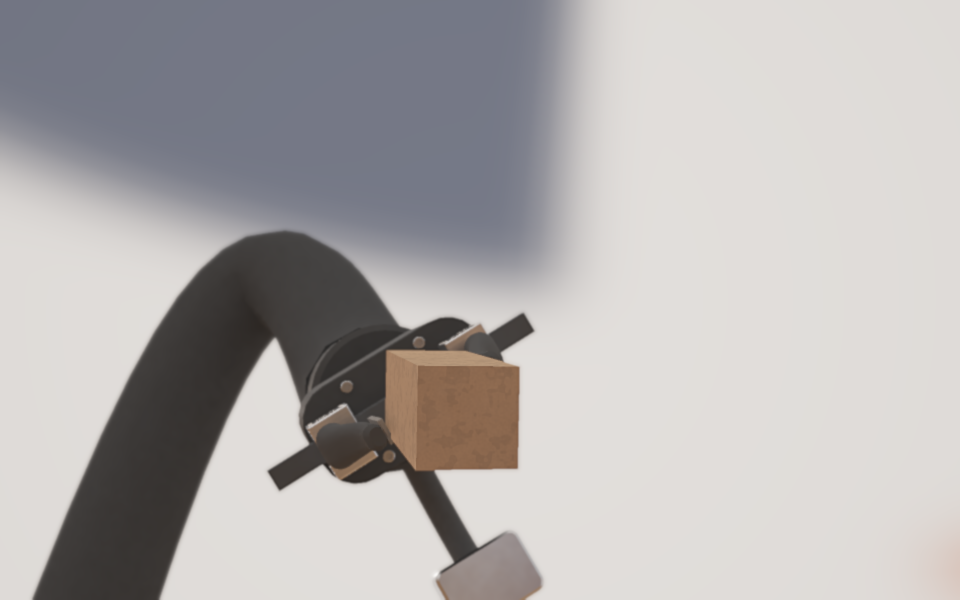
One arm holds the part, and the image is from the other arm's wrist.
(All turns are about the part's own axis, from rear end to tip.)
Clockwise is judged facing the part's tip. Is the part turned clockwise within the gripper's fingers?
yes
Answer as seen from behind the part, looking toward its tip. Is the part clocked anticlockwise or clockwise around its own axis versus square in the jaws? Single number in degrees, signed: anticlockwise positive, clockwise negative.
31.7
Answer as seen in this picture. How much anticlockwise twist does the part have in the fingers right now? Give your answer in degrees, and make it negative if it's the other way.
-31.7
